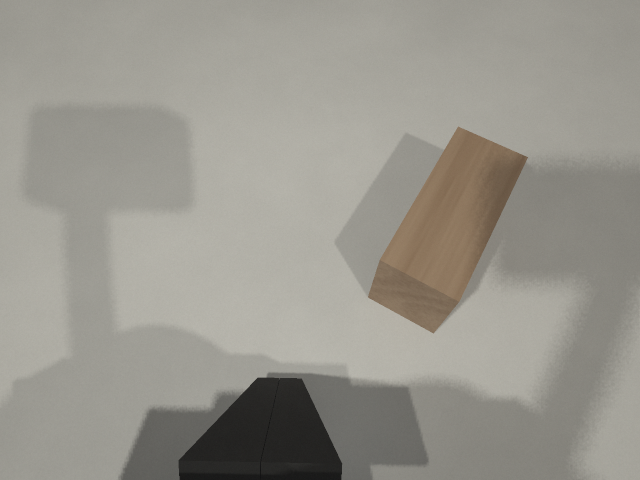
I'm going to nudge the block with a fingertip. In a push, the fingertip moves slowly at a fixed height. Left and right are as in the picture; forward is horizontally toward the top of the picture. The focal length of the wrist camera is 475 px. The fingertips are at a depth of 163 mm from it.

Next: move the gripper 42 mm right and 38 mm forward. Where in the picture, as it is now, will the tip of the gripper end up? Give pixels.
(394, 282)

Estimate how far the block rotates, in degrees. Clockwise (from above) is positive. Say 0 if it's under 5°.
0

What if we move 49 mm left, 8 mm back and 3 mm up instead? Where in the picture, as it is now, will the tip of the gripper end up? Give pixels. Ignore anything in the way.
(129, 405)

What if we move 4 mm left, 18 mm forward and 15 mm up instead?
(268, 317)
